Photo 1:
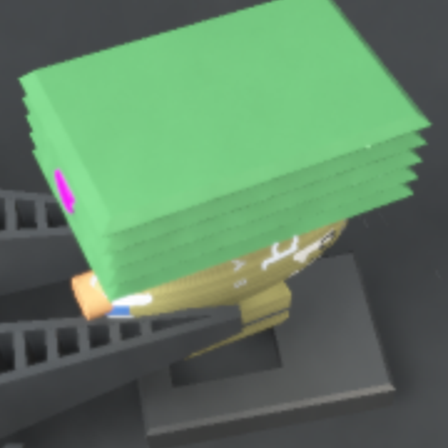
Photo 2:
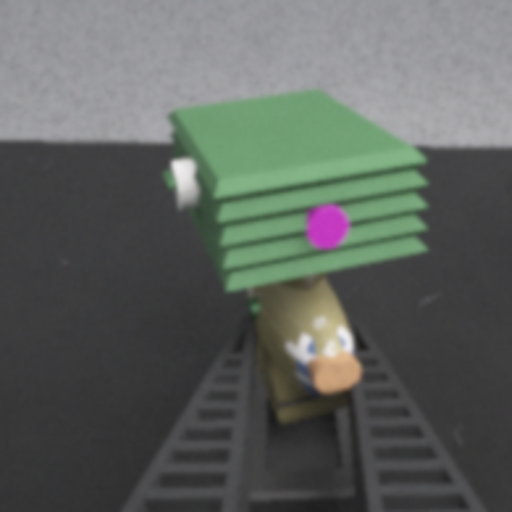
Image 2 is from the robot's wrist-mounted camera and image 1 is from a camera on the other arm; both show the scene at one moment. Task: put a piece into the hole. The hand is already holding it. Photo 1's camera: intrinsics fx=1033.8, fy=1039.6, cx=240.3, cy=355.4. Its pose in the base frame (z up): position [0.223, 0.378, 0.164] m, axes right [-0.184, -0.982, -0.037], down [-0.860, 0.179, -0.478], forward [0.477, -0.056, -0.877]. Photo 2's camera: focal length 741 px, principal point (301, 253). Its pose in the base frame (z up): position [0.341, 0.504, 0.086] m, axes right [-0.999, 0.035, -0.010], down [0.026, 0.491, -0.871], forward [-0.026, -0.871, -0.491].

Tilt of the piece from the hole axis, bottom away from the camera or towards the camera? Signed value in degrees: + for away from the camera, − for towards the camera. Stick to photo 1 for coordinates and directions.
-4

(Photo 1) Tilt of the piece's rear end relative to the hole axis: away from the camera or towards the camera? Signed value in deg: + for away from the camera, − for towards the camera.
+4

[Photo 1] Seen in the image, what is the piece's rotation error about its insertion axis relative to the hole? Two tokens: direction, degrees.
anticlockwise 15

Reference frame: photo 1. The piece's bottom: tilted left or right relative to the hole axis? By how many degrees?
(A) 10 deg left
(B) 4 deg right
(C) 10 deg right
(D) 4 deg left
D

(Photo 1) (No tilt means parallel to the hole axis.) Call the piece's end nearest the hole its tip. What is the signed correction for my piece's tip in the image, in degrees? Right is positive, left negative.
4°

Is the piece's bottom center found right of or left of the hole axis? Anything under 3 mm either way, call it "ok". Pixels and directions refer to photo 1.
ok

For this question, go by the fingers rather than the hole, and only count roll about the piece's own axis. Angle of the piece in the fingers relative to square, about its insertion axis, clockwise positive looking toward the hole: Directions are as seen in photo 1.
-16°

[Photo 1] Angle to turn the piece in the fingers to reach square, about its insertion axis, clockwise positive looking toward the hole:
+16°

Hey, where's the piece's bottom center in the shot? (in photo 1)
(218, 313)

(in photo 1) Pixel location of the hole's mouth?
(221, 343)

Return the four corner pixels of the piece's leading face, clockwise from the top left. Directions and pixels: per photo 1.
(157, 304), (248, 271), (280, 323), (186, 359)

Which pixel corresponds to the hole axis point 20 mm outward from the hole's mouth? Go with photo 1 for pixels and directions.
(216, 296)

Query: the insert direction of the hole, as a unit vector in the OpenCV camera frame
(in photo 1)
[0.04, 0.48, 0.88]

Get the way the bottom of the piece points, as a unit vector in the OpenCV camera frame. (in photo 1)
[-0.03, 0.54, 0.84]

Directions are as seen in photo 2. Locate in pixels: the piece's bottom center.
(301, 388)

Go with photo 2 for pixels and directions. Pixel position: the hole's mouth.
(302, 430)

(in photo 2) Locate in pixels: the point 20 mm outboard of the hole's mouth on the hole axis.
(301, 364)

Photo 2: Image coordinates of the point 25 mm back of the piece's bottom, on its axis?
(292, 293)

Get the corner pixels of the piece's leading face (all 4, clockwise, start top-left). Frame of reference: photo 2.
(258, 371), (317, 357), (348, 407), (282, 423)

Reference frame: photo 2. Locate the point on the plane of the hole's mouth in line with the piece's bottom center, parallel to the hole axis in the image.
(301, 430)

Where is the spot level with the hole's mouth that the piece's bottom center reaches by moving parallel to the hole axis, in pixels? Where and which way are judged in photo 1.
(221, 343)
